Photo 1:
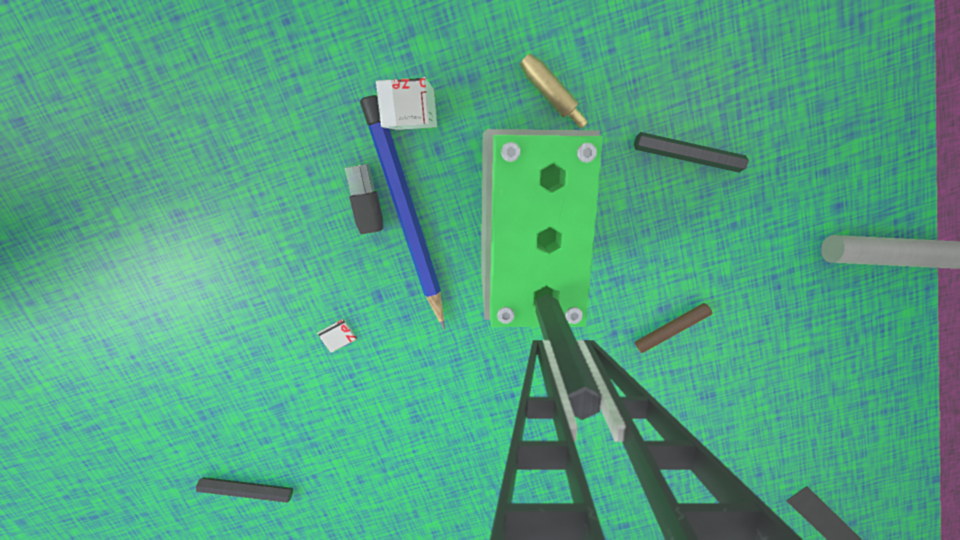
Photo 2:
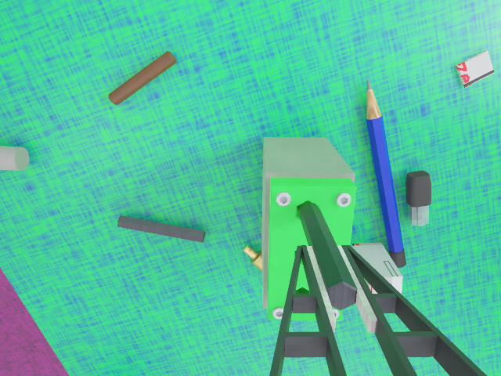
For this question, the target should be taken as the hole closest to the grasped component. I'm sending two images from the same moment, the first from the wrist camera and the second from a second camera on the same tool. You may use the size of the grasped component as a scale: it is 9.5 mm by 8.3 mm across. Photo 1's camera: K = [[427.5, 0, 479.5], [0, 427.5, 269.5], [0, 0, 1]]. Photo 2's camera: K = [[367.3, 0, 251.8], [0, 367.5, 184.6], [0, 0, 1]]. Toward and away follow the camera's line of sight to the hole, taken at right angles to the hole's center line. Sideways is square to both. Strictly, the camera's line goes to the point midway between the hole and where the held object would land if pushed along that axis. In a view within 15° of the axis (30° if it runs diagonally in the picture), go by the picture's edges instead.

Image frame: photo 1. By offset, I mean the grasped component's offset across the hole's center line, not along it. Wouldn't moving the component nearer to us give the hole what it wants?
Yes
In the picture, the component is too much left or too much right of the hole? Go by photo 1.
Too much left
